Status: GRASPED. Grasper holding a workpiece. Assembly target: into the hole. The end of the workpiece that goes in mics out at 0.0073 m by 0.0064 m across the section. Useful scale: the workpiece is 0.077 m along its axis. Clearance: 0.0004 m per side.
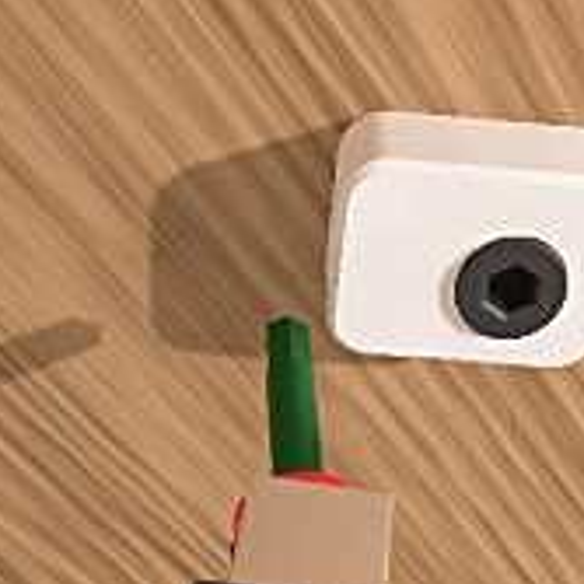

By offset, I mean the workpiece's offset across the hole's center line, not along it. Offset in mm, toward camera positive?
-2.7 mm
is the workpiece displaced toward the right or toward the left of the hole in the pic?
toward the left
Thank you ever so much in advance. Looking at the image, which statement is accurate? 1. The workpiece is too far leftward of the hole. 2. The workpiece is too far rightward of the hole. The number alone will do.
1
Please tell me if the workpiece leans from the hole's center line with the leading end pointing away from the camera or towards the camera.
Towards
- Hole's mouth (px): (511, 292)
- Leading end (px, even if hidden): (286, 332)
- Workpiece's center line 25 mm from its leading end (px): (295, 451)
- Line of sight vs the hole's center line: 32.9°
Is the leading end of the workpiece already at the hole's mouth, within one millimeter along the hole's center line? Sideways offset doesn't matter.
Yes
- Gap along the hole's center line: 0.5 mm
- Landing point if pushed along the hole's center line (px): (286, 330)
